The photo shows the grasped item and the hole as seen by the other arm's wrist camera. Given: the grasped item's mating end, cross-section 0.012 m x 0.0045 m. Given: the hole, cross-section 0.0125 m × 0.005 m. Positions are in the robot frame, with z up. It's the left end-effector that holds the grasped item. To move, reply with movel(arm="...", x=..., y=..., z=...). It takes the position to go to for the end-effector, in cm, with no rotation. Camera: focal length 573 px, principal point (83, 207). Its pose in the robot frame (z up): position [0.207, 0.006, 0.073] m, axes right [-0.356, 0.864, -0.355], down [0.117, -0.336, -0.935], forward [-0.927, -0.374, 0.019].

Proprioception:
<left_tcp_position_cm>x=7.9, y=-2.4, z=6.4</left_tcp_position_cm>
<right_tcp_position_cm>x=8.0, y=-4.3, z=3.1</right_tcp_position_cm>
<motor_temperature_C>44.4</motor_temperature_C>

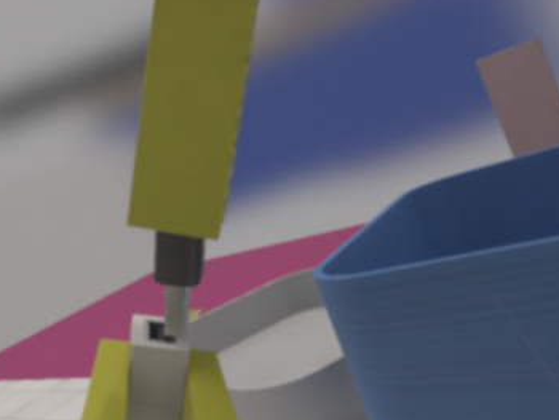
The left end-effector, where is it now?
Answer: x=7.9, y=-2.4, z=6.4
